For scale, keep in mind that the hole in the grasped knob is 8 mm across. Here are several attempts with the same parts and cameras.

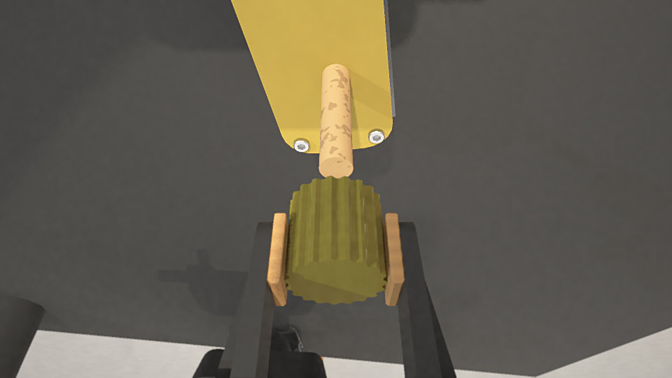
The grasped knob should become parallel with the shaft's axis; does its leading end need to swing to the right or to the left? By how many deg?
0 degrees
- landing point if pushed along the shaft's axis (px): x=335, y=168

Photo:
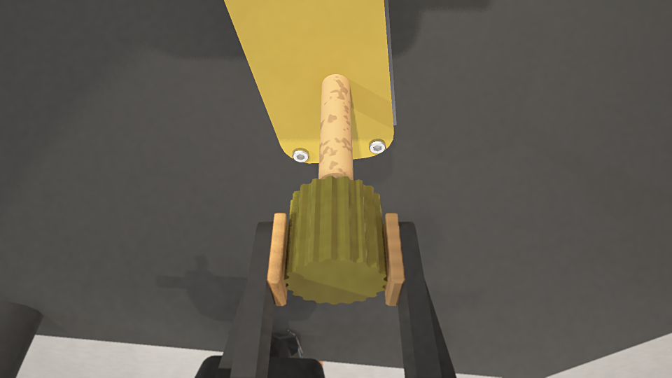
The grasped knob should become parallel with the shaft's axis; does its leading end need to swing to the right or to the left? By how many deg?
0 degrees
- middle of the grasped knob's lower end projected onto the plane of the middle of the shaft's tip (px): x=335, y=184

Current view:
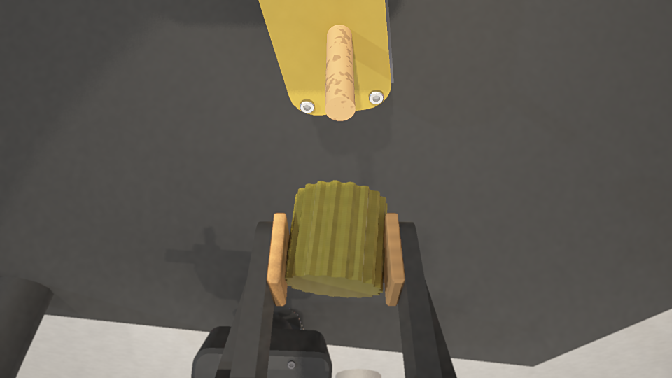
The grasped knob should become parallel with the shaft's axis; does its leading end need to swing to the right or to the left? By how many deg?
left, 6 degrees
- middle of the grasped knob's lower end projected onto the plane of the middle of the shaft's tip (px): x=340, y=108

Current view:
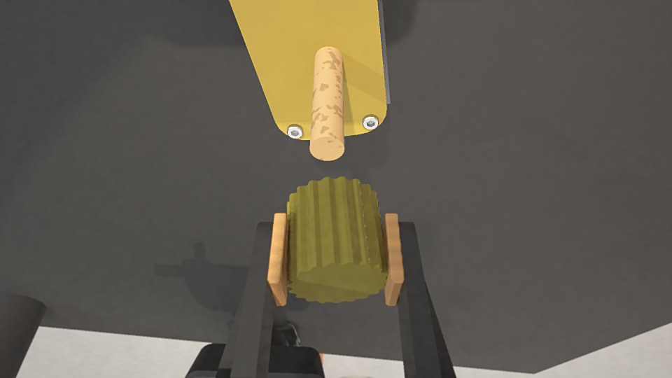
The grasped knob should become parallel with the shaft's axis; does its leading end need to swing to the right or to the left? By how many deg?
right, 4 degrees
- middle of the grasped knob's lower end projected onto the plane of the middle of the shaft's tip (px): x=333, y=159

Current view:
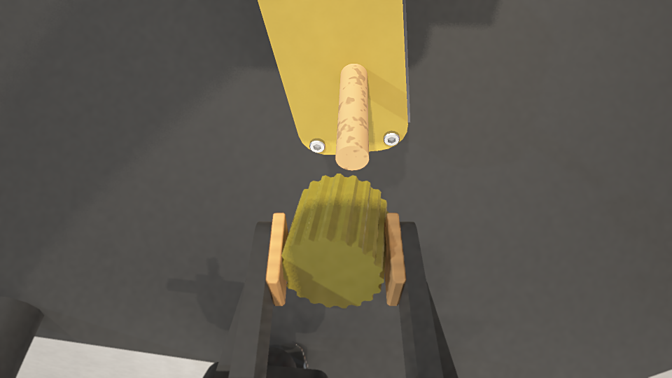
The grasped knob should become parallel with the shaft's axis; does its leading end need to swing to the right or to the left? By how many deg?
left, 6 degrees
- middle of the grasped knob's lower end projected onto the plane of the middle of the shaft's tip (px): x=345, y=165

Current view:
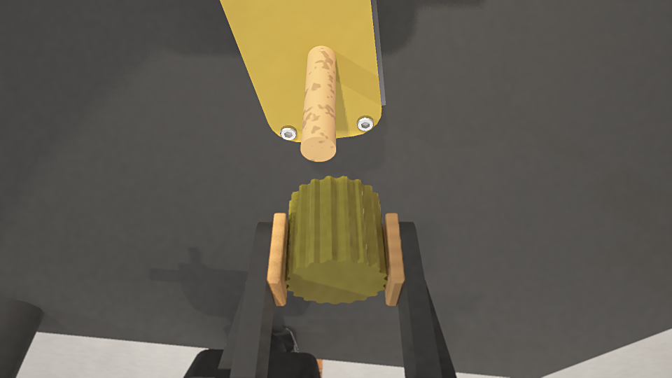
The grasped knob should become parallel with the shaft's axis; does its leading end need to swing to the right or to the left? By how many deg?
right, 1 degree
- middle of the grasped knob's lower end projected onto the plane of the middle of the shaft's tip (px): x=334, y=166

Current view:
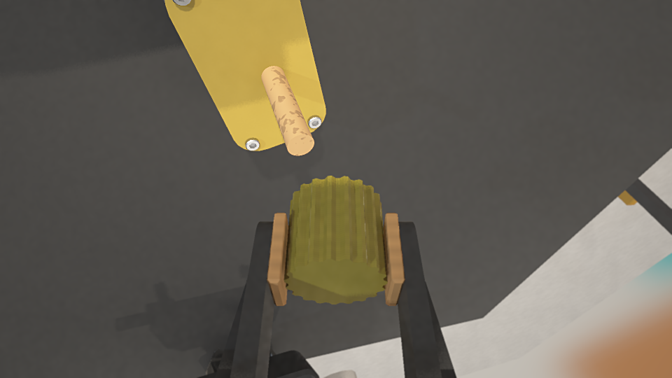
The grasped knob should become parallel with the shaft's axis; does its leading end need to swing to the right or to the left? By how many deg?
left, 19 degrees
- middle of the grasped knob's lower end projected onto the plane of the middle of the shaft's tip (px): x=297, y=115

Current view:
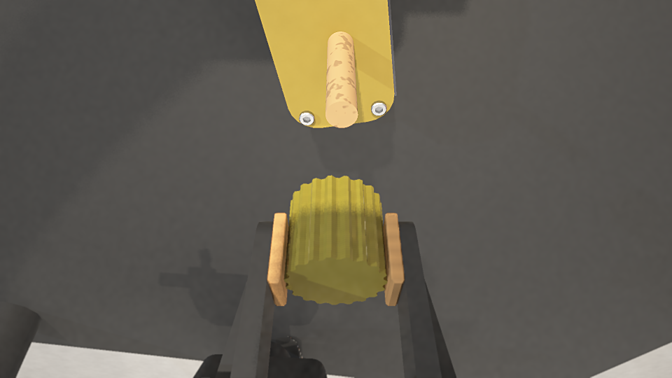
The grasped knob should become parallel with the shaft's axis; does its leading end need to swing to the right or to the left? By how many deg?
0 degrees
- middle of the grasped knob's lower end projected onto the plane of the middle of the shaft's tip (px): x=335, y=135
